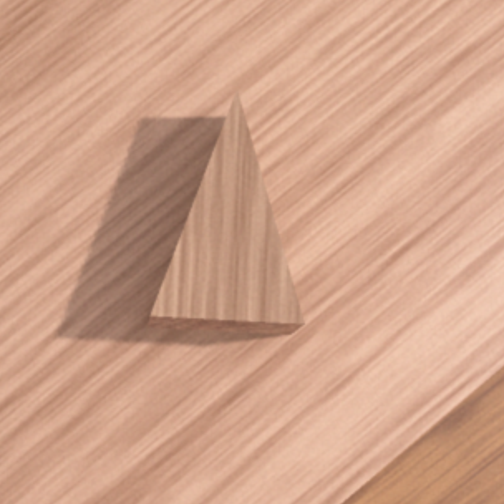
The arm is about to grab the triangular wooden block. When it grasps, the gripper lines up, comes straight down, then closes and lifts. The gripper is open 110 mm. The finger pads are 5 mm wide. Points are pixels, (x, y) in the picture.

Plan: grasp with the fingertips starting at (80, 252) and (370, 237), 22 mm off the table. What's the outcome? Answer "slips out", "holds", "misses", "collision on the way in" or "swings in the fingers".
holds
